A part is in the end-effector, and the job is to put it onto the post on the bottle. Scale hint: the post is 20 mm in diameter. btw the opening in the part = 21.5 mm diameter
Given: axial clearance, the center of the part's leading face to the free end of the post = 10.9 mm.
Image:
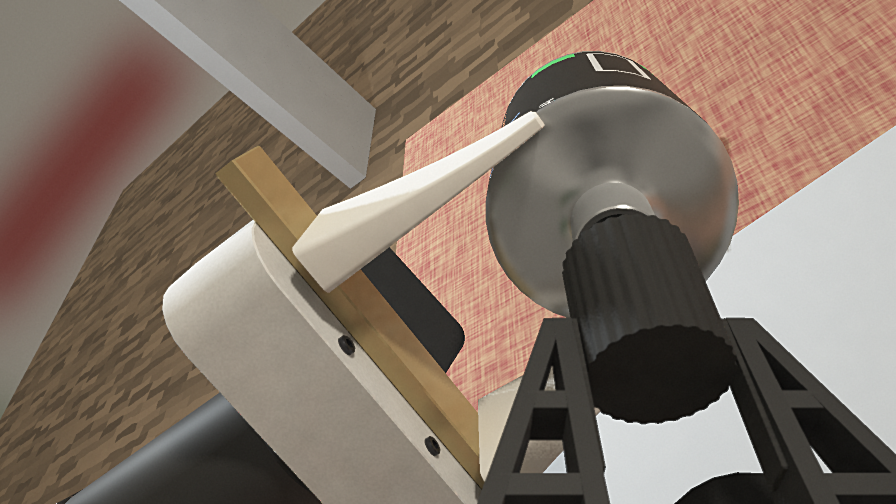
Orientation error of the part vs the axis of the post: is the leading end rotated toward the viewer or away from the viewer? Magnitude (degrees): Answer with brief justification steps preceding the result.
Leading end at (626, 264)
30 mm back along its center line: (659, 376)
If it were straight, that would be at (646, 332)
The difference has a component of 50.7 px away from the viewer
At about 5.11 px/mm, that's 50.7 / 5.11 = 9.9 mm
Its back end leans asin(9.9 / 30) = 19° that way, so its leading end points toward the viewer
Answer: Toward, 19°

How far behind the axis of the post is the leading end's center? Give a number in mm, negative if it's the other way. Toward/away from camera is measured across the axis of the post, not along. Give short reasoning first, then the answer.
Leading end at (626, 264), post at (619, 248)
Gap along the axis ≈ 10.9 mm
Pushed straight on, it lands at (620, 246)
Its miss has a component of 2.5 px toward the viewer
Scale that way ≈ 4.18 px/mm
Offset = 2.5 / 4.18 = 0.6 mm
Answer: -0.6

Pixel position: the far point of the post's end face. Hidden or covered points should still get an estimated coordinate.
(631, 288)

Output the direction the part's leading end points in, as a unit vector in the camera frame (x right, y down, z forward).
[0.00, -0.64, 0.77]

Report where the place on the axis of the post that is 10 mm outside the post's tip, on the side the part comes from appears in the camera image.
(624, 266)

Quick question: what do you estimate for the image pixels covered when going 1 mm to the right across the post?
4.6
